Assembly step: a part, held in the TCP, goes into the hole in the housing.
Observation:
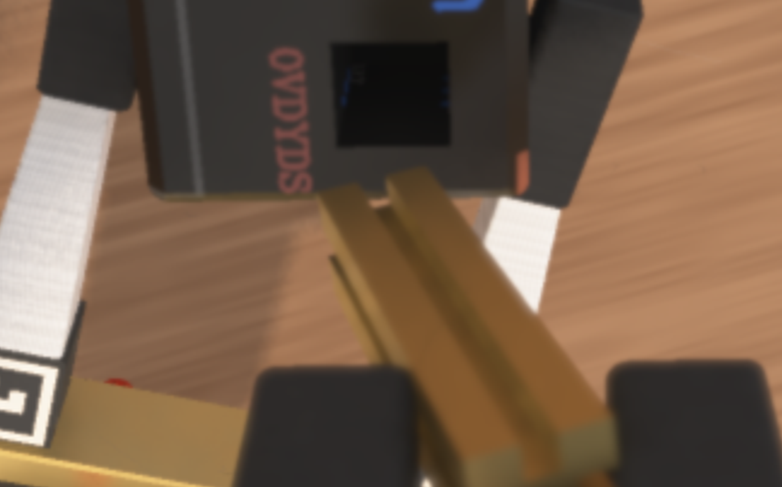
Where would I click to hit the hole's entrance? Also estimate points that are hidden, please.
(391, 95)
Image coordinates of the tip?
(379, 229)
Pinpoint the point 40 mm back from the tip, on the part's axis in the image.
(518, 457)
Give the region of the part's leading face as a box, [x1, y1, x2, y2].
[316, 165, 440, 292]
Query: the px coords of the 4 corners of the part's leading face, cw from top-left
(316, 192), (425, 165), (440, 264), (334, 292)
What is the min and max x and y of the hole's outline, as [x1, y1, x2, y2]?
[329, 41, 451, 147]
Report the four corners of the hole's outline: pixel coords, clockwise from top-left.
(329, 42), (448, 41), (451, 146), (336, 147)
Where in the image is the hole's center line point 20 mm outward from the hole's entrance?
(377, 195)
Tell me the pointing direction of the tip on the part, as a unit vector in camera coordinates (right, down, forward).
[-0.33, -0.27, 0.91]
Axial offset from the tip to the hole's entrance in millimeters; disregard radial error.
19.5 mm
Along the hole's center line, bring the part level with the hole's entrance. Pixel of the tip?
(393, 129)
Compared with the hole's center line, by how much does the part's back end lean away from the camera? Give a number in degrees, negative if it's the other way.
-10
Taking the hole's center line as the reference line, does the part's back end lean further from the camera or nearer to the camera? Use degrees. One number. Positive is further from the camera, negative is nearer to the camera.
-10
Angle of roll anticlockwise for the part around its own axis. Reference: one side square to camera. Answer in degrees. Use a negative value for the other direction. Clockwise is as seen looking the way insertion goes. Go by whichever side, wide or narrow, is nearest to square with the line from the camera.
-20
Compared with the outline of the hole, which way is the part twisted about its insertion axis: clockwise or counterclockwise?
It's twisted counterclockwise.
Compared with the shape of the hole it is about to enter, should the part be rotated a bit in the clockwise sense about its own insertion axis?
Yes
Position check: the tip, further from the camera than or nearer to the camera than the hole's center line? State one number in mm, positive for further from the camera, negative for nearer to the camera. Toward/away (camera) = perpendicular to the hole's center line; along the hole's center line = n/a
3.8
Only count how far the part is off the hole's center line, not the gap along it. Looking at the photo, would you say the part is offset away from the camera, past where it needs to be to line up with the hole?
Yes
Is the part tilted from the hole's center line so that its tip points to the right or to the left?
Left
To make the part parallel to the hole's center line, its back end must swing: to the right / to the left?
Left
